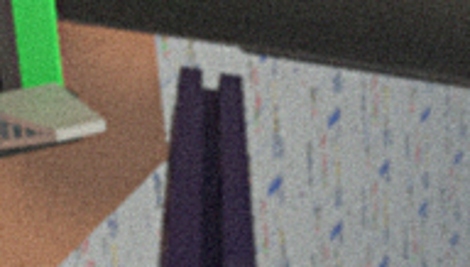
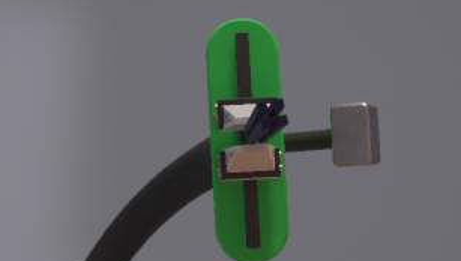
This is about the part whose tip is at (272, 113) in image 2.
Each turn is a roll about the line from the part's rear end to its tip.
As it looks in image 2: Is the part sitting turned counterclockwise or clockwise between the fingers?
counterclockwise
